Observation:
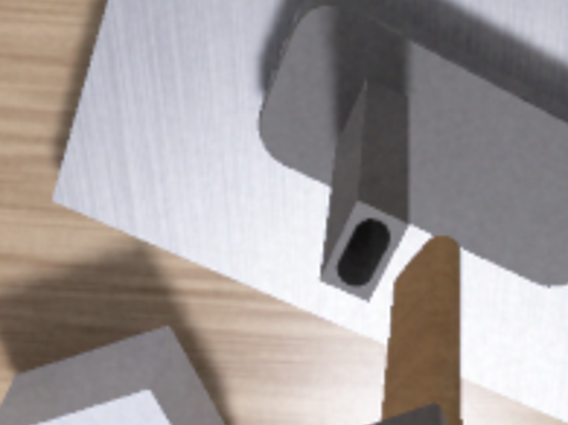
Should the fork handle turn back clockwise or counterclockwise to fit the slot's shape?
counterclockwise
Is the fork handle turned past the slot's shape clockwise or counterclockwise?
clockwise
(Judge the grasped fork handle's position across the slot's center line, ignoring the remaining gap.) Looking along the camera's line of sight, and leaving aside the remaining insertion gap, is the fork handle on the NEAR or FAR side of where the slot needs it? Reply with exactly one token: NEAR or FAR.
NEAR
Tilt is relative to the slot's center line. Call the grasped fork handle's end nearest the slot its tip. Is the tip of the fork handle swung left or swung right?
It's swung right.
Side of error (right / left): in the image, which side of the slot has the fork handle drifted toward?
Right
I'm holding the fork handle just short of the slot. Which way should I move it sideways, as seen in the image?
Left.
